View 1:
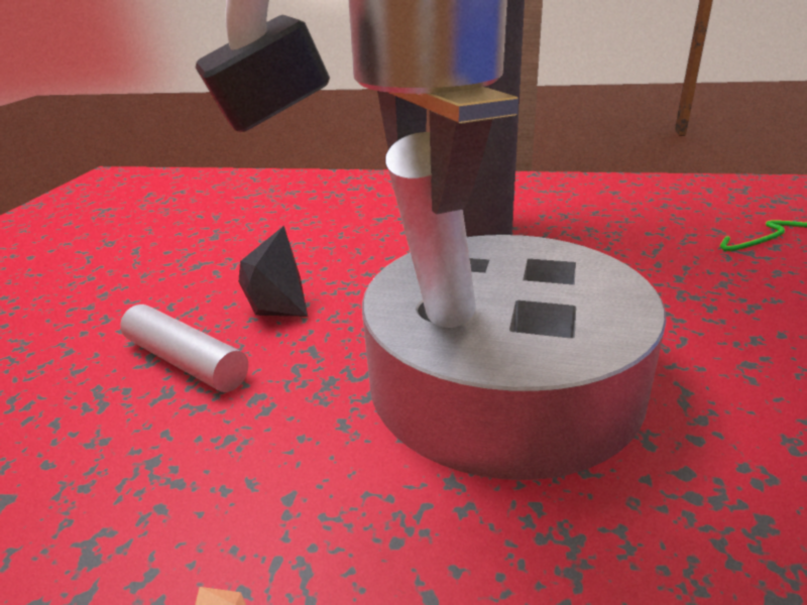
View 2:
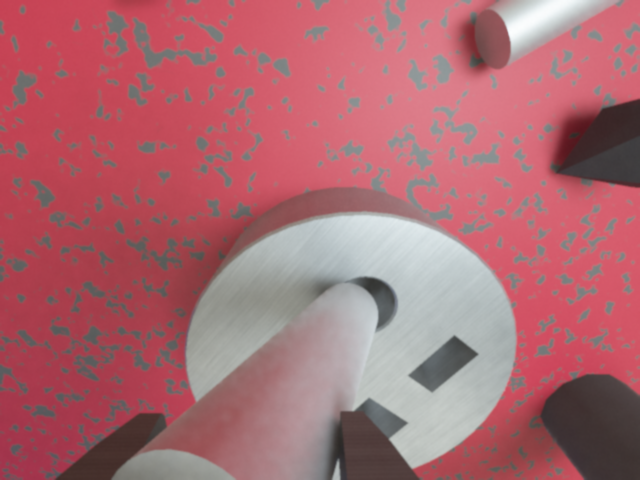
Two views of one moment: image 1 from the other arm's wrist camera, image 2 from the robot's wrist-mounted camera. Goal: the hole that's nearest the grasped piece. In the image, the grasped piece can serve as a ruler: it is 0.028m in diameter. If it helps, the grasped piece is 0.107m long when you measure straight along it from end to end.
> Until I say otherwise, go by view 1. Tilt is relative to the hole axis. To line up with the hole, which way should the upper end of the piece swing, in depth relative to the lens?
Away from the lens

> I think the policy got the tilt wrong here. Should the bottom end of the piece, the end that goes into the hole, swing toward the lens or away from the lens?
toward

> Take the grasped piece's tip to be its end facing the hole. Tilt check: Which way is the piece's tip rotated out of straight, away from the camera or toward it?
The tip is rotated 23° away from the camera.

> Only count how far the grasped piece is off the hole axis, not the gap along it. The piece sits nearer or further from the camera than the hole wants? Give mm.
Nearer, 7.9 mm.

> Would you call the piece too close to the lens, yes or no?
Yes

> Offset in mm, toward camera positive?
7.9 mm

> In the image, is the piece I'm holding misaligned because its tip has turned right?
Yes

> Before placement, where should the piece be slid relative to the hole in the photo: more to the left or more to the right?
It should be slid more to the left.

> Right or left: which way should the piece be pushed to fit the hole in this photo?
It should be pushed to the left.
